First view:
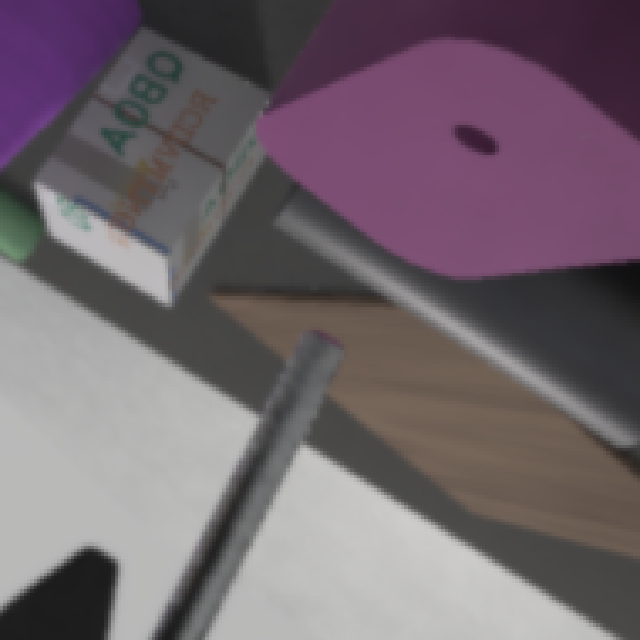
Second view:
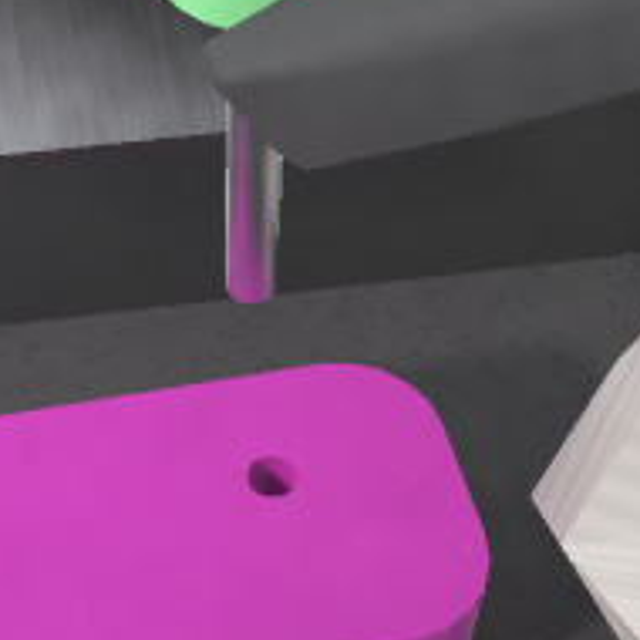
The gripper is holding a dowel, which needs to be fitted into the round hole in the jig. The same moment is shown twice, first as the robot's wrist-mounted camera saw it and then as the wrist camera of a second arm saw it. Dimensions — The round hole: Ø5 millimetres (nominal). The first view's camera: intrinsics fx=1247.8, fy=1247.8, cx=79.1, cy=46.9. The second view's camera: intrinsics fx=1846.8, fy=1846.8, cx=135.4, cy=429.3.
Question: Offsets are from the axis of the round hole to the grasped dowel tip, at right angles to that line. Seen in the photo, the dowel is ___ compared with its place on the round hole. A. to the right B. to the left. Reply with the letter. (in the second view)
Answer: B
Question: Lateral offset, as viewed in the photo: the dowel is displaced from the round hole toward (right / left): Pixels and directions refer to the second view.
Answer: Left
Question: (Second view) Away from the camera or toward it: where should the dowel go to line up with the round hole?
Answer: Toward it
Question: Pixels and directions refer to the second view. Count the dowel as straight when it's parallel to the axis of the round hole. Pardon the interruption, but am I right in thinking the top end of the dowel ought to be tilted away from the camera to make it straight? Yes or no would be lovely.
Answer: Yes
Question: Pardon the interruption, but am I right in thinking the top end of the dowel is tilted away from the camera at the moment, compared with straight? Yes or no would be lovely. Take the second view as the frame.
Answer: No
